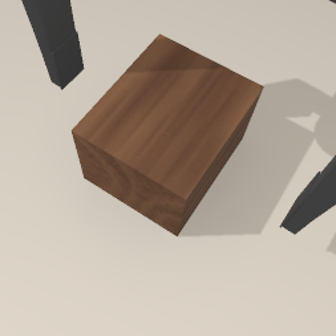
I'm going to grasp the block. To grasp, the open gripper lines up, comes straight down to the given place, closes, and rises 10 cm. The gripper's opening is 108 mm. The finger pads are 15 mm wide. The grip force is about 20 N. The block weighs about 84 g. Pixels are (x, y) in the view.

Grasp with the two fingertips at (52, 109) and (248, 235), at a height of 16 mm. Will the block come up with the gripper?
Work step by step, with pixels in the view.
Way in: clear.
The fingers overlap it by 25 mm from their tips.
Width at the pads: 52 mm
Once gripped, the pads press on it head-on.
Weight: about 84 g
Center of mass: (168, 135), 19 mm horizontally from the middle of where it's gripped
The pads can hold that.
Answer: Yes
